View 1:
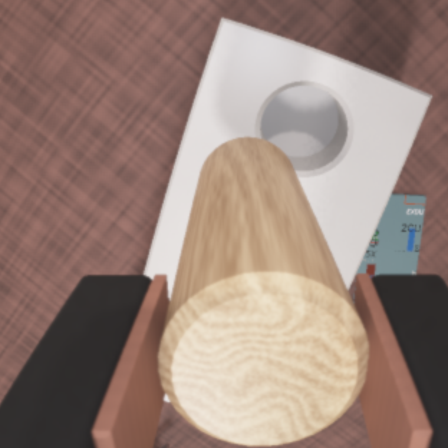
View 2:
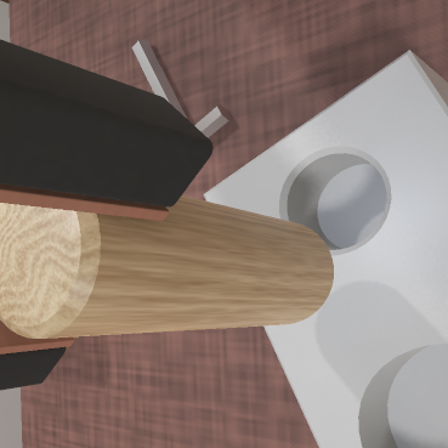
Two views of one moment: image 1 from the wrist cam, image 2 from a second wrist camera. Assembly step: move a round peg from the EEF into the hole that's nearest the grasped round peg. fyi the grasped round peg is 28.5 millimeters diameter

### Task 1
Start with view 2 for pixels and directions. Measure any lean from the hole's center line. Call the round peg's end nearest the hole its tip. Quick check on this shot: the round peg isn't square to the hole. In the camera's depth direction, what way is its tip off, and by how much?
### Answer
Away from the camera, 2°
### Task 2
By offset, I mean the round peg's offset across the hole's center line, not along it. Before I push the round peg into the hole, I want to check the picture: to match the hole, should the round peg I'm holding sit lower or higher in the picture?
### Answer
higher
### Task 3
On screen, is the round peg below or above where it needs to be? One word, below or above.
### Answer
below
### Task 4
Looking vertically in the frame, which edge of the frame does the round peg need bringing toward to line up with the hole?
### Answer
The top edge
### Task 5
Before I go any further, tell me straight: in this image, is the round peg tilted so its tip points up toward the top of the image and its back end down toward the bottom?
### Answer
No
